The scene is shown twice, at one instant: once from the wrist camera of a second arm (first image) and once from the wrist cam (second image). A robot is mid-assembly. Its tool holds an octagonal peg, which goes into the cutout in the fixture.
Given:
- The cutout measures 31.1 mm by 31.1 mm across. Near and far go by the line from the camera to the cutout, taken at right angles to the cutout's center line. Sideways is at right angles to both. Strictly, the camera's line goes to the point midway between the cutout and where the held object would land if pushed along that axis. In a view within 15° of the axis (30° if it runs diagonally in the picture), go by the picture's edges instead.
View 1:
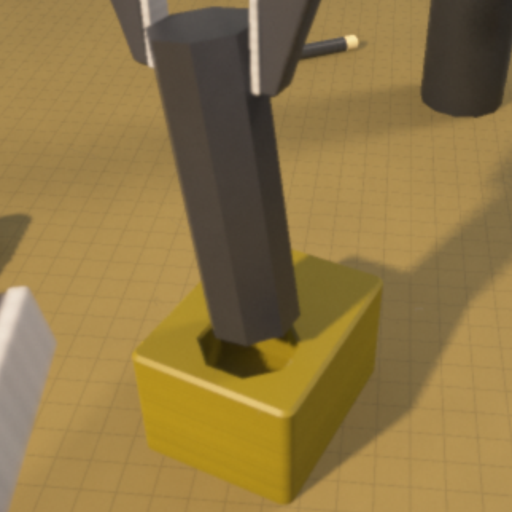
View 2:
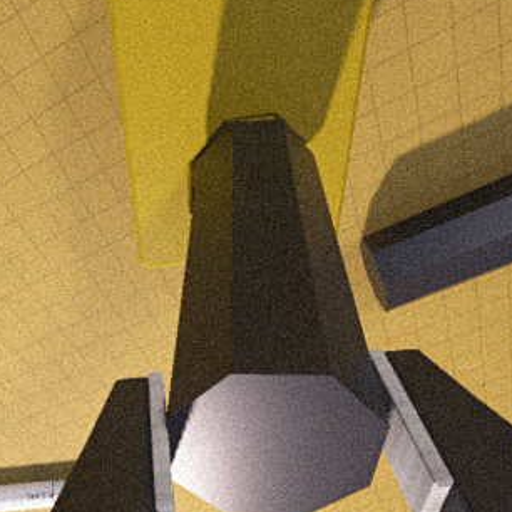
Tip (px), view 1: (254, 316)
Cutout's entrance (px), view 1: (249, 341)
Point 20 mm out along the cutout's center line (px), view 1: (247, 295)
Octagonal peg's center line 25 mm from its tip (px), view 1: (242, 252)
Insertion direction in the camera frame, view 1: [-0.03, 0.75, 0.66]
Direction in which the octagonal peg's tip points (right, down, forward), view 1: [0.09, 0.80, 0.60]
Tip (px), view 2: (254, 180)
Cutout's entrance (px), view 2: (247, 181)
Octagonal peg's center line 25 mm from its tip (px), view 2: (256, 223)
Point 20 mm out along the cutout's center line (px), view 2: (260, 213)
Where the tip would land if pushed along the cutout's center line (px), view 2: (248, 167)
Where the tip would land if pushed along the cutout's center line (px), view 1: (255, 335)

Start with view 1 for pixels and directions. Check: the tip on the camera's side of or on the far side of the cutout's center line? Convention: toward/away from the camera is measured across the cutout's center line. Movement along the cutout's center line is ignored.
Far side

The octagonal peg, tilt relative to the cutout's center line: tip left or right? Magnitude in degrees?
6.6 degrees right

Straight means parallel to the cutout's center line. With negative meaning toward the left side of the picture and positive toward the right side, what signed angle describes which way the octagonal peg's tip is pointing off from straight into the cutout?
+6.6°

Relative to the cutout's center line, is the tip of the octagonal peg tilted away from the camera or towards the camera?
Towards

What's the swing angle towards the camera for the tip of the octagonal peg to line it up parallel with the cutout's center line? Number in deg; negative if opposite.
-5.4

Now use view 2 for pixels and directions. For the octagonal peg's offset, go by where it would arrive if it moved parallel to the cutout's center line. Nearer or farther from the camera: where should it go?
farther

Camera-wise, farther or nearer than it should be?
Nearer
